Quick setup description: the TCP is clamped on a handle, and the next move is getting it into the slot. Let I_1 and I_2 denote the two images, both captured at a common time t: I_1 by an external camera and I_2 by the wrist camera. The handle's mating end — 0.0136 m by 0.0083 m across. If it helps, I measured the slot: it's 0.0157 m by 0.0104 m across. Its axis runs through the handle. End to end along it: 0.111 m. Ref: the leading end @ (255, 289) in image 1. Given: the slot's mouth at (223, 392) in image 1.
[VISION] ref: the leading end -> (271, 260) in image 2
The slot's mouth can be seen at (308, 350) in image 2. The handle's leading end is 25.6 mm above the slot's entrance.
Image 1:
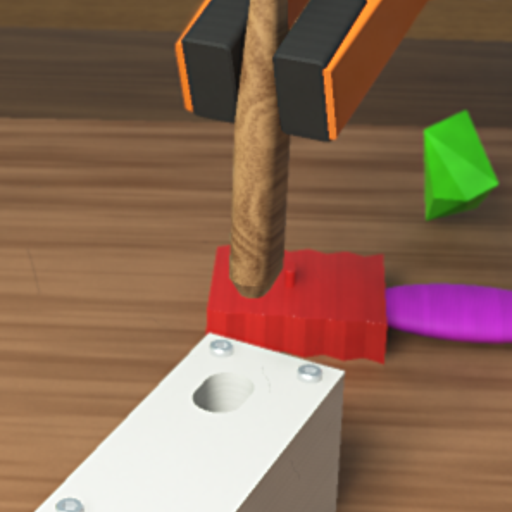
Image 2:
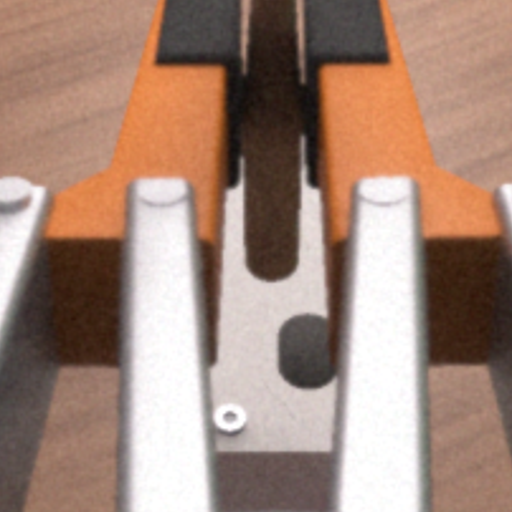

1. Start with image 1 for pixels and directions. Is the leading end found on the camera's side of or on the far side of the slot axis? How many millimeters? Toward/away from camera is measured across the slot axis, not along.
2.4 mm to the camera's side

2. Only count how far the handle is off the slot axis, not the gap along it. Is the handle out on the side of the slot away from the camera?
No

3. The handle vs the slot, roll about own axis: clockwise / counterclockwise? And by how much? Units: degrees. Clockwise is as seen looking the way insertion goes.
0.0°

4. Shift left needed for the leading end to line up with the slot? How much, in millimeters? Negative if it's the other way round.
5.7

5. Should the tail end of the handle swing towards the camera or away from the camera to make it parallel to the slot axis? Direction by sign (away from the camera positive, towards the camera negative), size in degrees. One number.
-1.8

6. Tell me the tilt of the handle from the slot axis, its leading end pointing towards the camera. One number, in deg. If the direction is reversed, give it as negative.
1.8
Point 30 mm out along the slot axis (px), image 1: (226, 262)
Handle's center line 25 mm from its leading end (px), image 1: (260, 171)
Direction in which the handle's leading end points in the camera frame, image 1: [0.02, 0.93, 0.36]
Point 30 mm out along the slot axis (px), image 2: (312, 243)
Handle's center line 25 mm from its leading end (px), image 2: (272, 159)
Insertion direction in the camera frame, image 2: [0.00, 0.76, 0.65]
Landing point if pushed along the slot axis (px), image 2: (271, 351)
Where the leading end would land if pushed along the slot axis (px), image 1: (251, 400)
